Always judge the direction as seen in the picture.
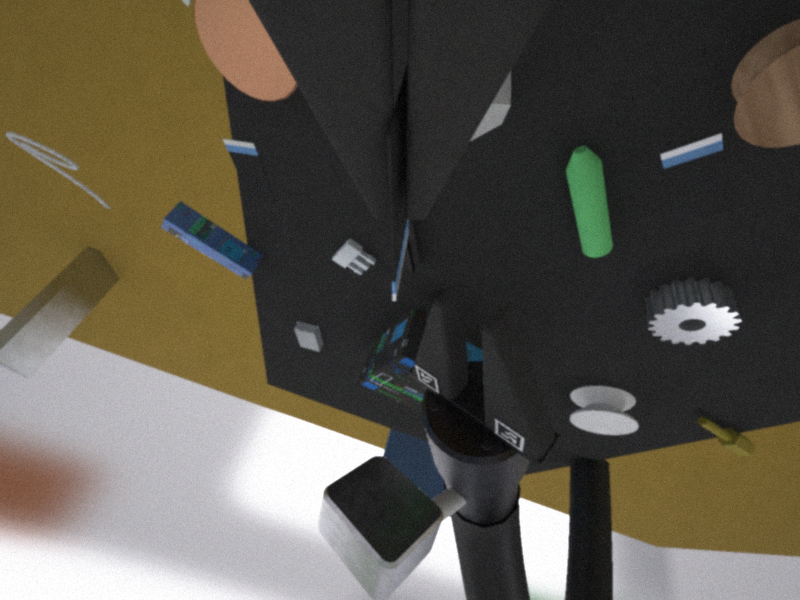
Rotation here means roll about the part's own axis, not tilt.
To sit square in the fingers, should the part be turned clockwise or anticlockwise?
anticlockwise

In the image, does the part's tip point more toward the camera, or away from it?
away

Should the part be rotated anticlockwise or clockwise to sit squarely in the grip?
anticlockwise
